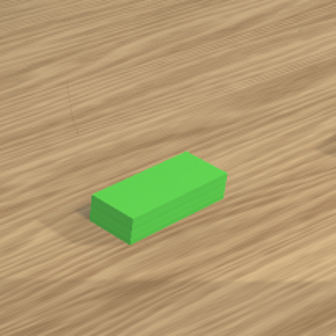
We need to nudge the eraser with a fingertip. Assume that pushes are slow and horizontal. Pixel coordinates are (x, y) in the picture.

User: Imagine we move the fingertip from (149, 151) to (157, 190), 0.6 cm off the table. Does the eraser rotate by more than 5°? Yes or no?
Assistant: Yes
